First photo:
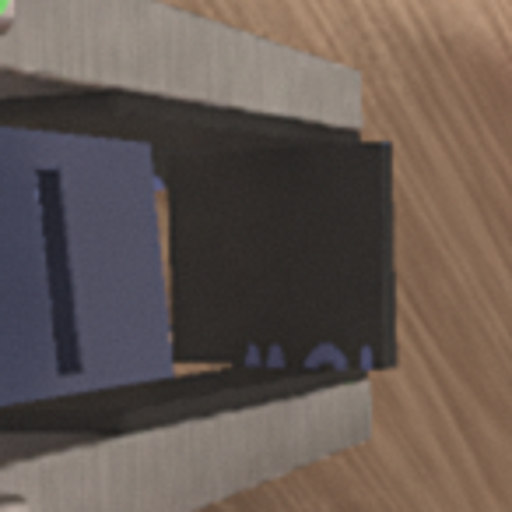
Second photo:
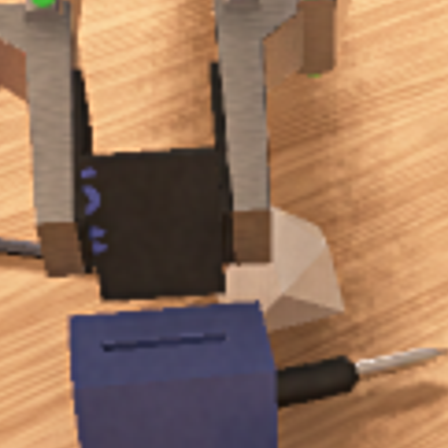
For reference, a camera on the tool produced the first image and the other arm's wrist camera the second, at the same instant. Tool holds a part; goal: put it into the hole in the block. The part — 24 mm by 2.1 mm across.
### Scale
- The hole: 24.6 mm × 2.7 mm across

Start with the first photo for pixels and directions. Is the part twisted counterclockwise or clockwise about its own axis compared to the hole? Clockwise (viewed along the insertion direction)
clockwise
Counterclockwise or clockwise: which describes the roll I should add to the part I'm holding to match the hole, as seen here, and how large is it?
Counterclockwise, 3.7°.
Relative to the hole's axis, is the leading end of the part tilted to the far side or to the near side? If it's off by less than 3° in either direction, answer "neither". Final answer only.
near side
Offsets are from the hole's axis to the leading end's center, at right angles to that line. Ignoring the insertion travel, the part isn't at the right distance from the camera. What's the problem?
It's too far from the camera.
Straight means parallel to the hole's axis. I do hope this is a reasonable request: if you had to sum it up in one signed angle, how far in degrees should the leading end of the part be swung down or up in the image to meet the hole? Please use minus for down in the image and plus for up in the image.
-2.1°
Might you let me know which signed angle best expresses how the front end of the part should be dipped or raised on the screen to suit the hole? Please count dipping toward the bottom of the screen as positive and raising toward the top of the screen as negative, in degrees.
+2.1°
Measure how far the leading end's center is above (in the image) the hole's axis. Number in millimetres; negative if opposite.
0.4
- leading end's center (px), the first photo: [175, 259]
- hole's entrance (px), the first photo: [59, 271]
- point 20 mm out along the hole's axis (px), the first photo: [160, 264]
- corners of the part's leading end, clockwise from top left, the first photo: [165, 156], [180, 157], [185, 361], [170, 363]
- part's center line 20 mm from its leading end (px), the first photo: [303, 257]
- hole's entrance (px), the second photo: [165, 341]
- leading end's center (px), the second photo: [164, 295]
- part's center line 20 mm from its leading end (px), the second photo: [154, 209]
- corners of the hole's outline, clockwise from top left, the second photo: [103, 343], [224, 333], [226, 340], [104, 350]
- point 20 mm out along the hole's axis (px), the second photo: [158, 255]
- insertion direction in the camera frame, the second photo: [-0.01, 0.75, 0.67]
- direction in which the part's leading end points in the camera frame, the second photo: [0.01, 0.67, 0.75]
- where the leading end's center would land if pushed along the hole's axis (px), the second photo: [168, 357]
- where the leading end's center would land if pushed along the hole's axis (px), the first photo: [104, 264]
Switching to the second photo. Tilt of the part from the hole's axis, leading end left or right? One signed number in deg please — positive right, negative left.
2.0
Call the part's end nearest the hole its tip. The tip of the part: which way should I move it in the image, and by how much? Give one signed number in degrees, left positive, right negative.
2.0°
